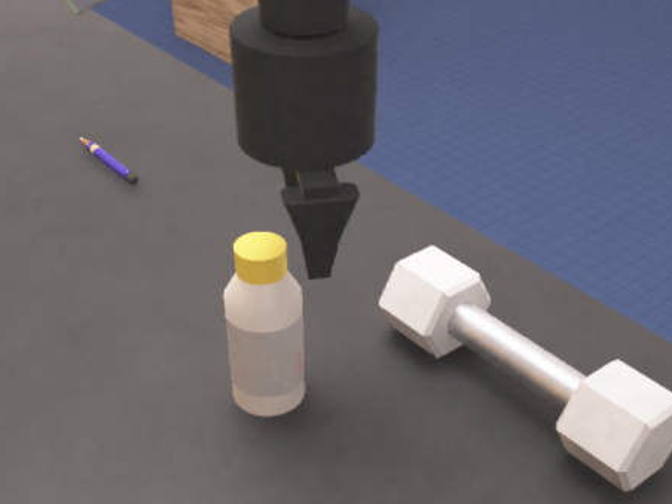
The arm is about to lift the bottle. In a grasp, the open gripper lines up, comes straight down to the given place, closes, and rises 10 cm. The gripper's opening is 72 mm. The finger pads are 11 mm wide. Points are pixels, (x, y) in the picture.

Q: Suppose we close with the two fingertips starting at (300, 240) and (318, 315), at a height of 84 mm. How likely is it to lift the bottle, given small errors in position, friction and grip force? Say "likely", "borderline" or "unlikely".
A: unlikely
